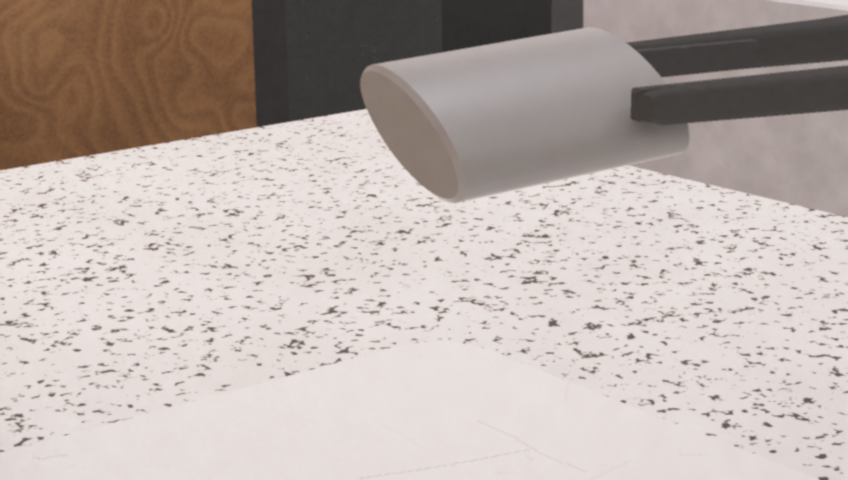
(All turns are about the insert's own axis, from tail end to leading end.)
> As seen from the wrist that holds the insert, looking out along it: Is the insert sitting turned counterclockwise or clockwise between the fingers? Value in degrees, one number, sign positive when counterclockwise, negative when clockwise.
23
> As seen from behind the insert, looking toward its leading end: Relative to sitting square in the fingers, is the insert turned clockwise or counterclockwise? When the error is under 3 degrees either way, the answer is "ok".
counterclockwise
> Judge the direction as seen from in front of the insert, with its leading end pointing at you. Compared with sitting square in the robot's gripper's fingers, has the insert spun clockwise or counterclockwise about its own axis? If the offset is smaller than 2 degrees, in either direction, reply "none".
clockwise
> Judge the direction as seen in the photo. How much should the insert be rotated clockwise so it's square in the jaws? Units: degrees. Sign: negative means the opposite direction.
-23
